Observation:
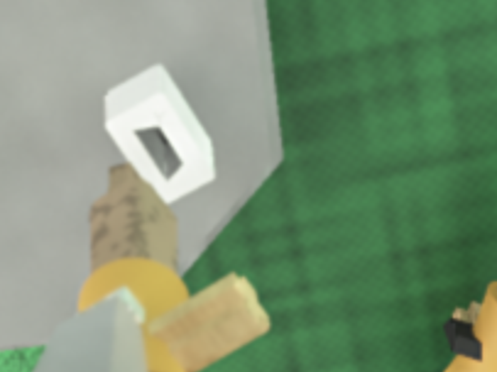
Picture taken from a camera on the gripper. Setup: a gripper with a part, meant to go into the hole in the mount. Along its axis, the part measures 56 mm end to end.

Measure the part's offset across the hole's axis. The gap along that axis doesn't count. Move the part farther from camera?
No
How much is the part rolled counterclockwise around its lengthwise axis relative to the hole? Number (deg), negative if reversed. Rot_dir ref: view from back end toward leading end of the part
4
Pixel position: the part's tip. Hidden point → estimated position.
(133, 175)
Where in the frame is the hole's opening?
(160, 150)
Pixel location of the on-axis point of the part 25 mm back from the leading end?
(134, 300)
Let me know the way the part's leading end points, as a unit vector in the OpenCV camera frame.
[-0.02, -0.45, 0.89]
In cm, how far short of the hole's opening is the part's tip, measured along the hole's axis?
0.21 cm
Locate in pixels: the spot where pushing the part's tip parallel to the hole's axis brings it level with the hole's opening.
(133, 166)
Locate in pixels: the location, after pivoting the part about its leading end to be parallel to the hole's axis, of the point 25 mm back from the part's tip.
(134, 300)
